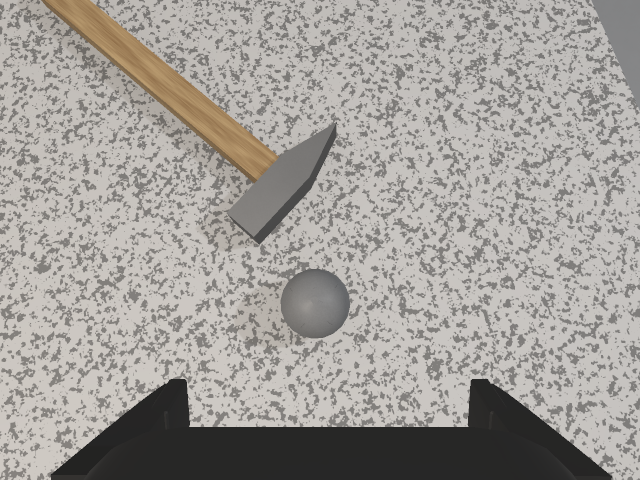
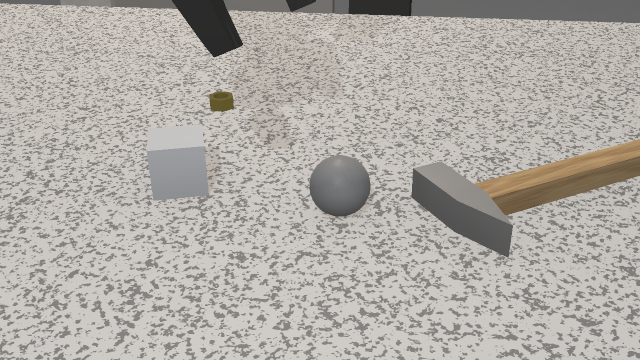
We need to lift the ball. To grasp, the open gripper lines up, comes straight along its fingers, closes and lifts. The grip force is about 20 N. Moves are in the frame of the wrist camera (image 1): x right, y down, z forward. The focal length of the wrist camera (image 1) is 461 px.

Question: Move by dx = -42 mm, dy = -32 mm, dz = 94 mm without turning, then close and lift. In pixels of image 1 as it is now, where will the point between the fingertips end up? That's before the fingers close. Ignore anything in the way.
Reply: [244, 278]

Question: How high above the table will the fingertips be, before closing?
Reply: 31 mm

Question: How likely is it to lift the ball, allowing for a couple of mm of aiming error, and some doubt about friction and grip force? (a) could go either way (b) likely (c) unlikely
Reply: c
